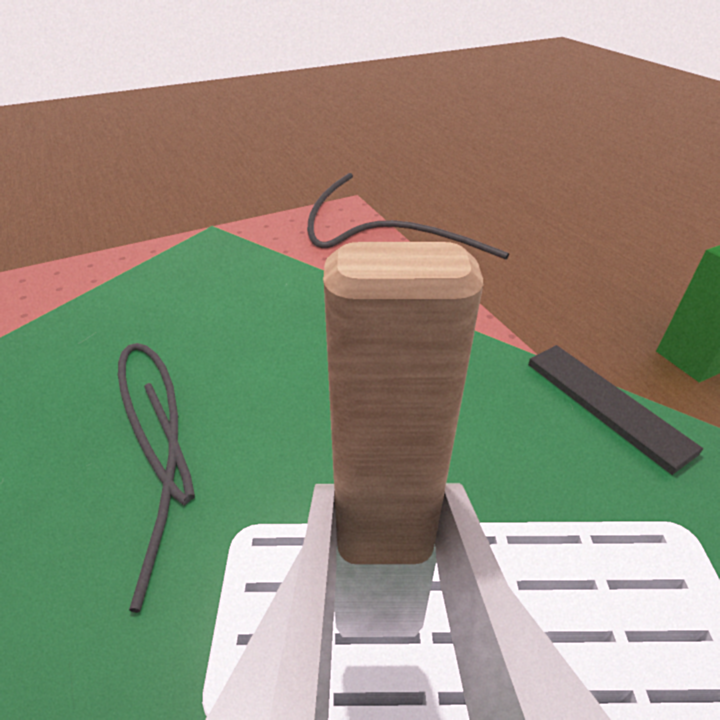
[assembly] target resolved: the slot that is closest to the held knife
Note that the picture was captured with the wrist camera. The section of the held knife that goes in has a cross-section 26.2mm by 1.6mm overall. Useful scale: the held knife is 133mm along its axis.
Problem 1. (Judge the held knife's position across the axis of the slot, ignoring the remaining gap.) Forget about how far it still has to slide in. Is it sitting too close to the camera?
Yes
